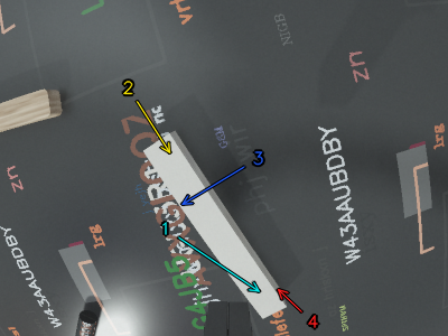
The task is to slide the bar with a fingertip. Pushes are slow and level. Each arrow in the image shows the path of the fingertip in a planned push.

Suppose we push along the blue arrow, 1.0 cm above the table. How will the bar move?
It slides, and turns counterclockwise by about 25° (seen from above).
